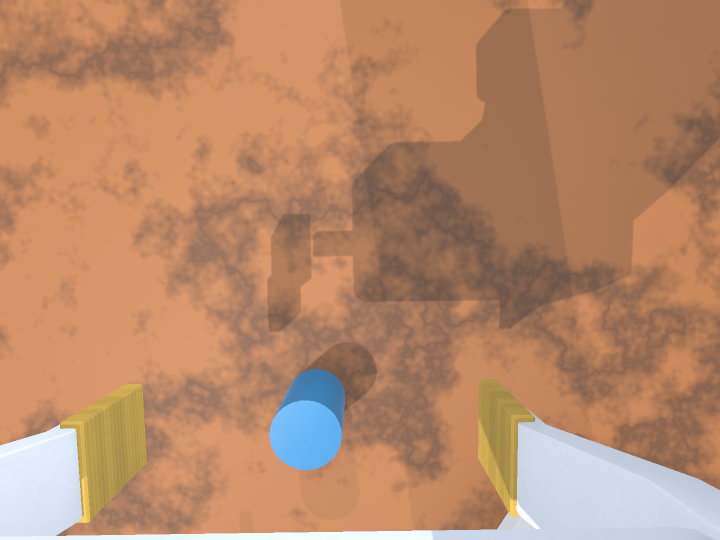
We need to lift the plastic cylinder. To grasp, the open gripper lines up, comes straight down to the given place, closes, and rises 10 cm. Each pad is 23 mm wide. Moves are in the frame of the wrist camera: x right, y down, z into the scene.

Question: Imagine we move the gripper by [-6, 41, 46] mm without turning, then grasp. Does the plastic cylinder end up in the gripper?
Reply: No

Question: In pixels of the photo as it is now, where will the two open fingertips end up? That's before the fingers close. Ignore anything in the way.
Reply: [197, 469] and [428, 466]

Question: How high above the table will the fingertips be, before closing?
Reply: 21 mm

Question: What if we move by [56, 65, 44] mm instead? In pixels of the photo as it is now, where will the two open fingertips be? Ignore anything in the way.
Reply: [336, 528] and [572, 525]

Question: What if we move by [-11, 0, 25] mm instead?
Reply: [158, 394] and [426, 390]

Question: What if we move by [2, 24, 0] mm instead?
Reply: [151, 501] and [483, 497]

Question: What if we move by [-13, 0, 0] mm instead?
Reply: [104, 424] and [436, 419]

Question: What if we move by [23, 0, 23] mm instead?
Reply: [246, 396] and [519, 392]

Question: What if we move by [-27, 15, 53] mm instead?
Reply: [158, 406] and [380, 403]
